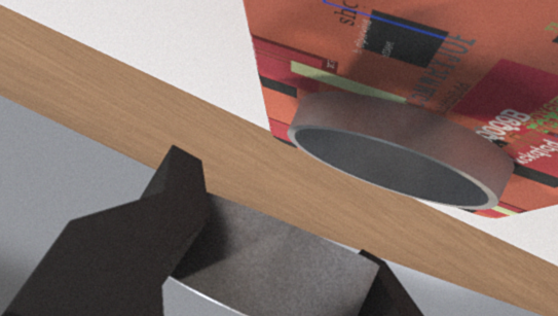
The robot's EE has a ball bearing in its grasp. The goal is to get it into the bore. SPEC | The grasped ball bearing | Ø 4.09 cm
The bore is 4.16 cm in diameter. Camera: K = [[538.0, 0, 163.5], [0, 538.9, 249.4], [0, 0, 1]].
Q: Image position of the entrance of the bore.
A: (384, 169)
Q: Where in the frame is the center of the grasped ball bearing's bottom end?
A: (279, 226)
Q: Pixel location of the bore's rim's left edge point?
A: (294, 136)
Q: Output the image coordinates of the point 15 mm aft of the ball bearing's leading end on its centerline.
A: (249, 294)
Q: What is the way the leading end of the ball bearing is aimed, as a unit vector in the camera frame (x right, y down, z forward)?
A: [0.39, -0.92, -0.07]
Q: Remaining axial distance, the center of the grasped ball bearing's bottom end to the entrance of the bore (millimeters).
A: 20.7 mm
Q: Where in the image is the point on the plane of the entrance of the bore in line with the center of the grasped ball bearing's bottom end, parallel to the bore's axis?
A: (321, 131)
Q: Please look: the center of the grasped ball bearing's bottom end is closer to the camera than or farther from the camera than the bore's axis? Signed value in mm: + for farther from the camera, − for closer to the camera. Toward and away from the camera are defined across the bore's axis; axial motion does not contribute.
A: -12.8
